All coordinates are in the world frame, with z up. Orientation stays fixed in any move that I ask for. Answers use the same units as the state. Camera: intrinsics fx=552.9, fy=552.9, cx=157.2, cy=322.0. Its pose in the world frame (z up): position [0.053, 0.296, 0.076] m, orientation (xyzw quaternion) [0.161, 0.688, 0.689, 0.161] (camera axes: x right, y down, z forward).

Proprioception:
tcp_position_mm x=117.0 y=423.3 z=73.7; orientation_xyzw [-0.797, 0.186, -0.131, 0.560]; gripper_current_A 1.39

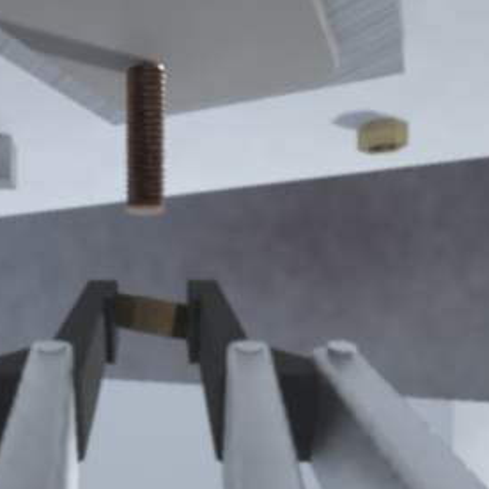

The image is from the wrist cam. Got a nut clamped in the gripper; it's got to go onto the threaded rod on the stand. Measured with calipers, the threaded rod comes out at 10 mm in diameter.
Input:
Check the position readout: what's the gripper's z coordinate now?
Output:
73.7
